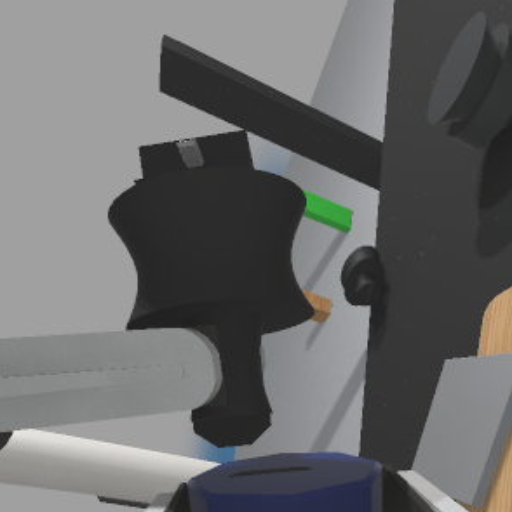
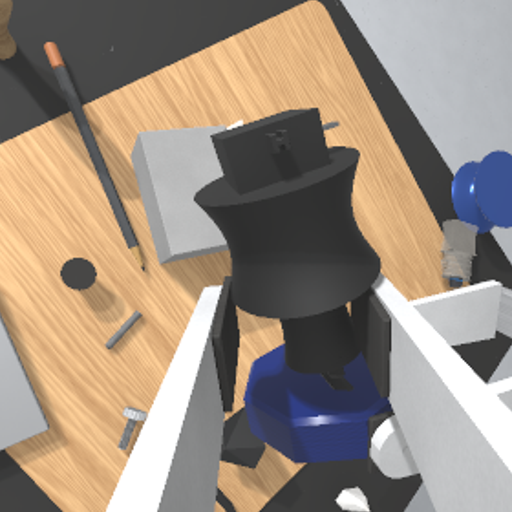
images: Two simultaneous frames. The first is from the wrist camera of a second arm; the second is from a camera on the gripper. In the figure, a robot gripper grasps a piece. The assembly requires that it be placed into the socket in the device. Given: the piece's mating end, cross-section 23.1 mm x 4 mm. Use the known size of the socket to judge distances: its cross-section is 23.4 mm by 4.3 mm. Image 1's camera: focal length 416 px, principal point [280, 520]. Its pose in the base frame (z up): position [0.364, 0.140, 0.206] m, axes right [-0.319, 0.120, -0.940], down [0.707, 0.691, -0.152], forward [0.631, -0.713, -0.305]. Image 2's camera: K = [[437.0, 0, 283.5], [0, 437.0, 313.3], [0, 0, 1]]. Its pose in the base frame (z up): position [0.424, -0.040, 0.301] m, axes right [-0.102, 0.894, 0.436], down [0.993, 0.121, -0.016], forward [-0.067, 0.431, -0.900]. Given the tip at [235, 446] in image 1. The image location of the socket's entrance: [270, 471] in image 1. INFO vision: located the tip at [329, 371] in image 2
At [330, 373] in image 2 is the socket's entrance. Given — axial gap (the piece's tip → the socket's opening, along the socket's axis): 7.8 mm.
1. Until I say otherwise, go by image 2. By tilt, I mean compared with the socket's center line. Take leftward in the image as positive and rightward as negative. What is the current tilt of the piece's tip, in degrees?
-7°
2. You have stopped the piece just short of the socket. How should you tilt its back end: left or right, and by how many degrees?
Right, 7°
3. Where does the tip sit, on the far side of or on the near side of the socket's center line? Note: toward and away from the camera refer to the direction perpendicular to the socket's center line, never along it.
near side
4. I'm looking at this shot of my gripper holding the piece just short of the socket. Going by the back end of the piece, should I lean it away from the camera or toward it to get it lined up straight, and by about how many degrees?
Away from the camera, 3°
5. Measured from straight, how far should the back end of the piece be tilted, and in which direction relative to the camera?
3°, away from the camera
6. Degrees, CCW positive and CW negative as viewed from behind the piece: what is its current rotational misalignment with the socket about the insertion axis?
-5°
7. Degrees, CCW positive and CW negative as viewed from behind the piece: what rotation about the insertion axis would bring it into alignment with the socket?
5°
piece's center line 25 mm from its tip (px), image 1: [225, 359]
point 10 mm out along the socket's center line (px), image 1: [267, 437]
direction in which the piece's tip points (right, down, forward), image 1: [0.10, 0.97, 0.20]
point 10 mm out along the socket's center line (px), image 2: [326, 348]
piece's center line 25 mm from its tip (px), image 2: [309, 301]
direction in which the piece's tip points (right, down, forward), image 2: [0.27, 0.85, 0.45]
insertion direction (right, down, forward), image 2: [0.15, 0.90, 0.42]
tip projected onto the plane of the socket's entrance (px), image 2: [332, 391]
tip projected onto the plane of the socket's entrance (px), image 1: [238, 471]
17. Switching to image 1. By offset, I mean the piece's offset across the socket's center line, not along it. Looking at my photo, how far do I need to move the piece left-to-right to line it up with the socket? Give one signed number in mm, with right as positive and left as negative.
+10 mm
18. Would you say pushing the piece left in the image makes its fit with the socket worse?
Yes
